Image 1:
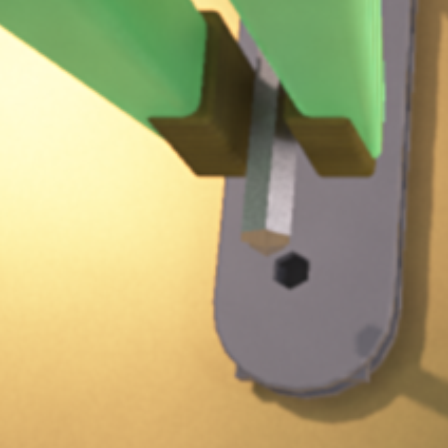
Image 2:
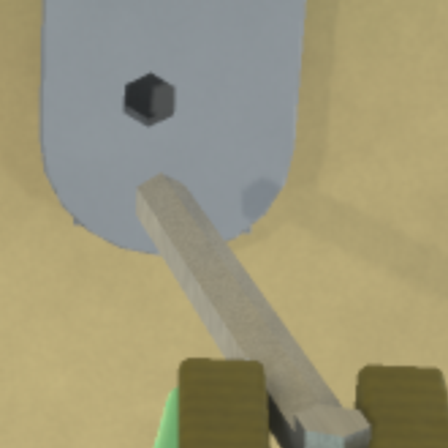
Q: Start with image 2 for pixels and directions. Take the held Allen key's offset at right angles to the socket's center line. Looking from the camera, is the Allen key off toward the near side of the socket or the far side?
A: Far side
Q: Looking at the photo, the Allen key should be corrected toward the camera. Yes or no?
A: Yes
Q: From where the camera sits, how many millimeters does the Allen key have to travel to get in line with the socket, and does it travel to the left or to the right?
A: 1 mm, to the left
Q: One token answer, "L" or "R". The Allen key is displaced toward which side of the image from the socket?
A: R
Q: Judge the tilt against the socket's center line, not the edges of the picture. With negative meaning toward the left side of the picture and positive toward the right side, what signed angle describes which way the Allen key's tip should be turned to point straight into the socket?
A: +13°
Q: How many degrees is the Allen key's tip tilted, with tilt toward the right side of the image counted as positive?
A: -13°
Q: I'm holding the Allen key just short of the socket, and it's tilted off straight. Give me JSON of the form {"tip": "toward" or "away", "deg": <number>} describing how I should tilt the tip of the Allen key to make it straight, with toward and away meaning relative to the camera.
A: {"tip": "toward", "deg": 5}
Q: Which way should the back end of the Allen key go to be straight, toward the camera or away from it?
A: Away from the camera, by 5°.
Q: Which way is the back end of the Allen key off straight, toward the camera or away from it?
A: Toward the camera, by 5°.
